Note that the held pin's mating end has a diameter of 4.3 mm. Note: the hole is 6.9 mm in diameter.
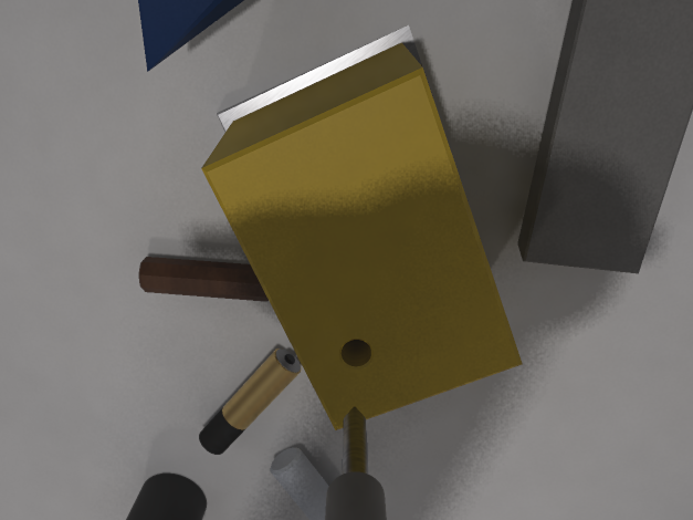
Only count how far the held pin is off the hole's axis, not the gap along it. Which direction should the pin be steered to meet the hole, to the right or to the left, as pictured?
It should be steered to the right.
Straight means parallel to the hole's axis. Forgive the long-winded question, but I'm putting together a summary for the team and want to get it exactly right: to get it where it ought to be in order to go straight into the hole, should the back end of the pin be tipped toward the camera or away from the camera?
Away
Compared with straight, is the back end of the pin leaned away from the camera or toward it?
Toward the camera
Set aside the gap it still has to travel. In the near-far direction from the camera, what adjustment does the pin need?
Move it farther from the camera.
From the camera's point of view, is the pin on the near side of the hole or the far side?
The near side.
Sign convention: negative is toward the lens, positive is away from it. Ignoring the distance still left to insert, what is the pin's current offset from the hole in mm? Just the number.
-1.5
